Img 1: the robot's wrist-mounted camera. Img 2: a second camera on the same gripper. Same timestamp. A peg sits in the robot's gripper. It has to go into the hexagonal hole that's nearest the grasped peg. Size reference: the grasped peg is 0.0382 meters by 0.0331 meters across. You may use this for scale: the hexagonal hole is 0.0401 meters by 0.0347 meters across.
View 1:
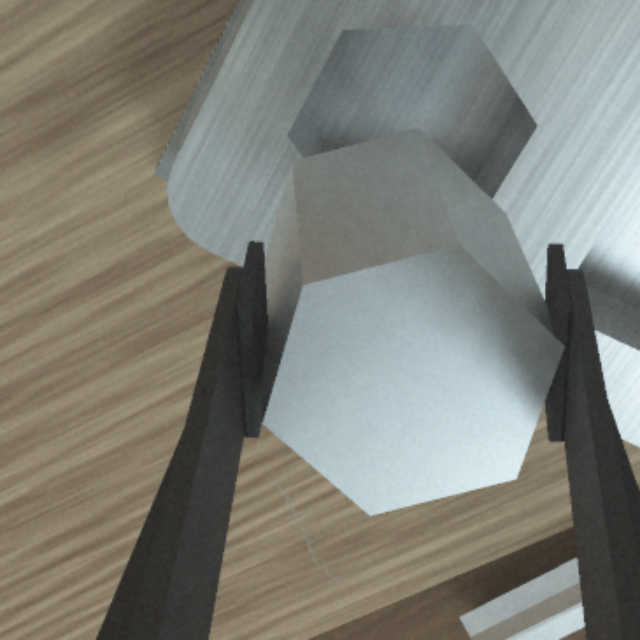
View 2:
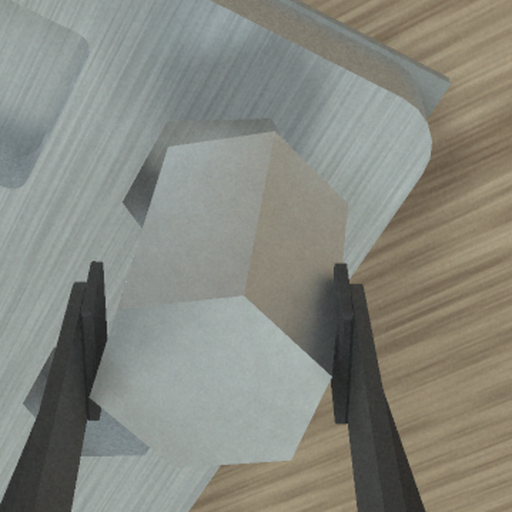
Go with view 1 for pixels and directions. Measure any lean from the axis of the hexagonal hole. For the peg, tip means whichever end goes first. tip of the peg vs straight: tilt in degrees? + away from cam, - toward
+6°
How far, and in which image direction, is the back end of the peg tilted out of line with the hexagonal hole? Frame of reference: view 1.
6° to the right
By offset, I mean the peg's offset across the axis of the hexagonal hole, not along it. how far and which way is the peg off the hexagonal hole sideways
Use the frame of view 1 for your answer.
4 mm left
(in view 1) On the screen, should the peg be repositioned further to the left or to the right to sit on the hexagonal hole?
It should be repositioned further to the right.
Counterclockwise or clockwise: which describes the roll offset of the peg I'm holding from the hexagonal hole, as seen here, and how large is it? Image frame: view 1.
Counterclockwise, 11°.
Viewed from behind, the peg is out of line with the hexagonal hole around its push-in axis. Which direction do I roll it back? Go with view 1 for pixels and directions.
Clockwise
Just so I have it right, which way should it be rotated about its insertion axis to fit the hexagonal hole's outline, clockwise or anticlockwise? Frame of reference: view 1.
Clockwise
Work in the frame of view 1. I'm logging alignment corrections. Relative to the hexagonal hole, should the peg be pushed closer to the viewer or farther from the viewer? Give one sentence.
It should be pushed closer to the viewer.
